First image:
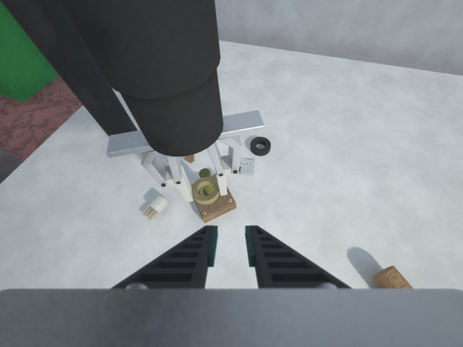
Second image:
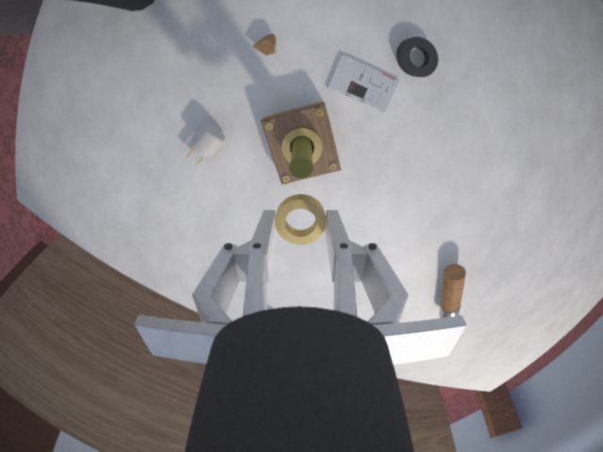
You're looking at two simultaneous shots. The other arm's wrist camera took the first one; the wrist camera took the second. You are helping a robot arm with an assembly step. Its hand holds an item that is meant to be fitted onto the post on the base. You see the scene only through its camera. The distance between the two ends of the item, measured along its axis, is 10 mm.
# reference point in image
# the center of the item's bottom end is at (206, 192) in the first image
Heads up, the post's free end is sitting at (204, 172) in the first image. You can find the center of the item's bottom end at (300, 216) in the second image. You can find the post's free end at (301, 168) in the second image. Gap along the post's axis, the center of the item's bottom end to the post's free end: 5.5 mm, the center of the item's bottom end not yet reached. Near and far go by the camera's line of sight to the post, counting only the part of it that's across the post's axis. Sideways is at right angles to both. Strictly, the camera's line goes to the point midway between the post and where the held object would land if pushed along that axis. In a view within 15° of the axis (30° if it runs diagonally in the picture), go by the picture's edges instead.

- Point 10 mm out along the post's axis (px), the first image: (203, 168)
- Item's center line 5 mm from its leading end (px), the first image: (205, 190)
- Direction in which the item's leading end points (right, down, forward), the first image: [0.06, 0.56, 0.82]
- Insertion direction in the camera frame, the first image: [0.06, 0.52, 0.85]
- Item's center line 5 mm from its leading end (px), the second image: (300, 219)
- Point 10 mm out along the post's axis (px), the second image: (301, 173)
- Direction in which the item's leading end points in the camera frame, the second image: [0.00, -0.48, 0.88]
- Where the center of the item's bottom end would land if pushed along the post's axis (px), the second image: (300, 212)
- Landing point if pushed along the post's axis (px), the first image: (207, 194)
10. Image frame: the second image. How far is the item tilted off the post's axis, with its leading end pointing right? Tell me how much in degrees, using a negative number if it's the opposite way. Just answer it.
-1
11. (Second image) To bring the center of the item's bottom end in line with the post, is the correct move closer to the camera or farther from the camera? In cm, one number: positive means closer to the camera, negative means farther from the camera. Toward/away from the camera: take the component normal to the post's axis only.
3.32
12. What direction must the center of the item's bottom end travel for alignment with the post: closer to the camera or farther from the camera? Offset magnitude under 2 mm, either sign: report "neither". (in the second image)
Closer
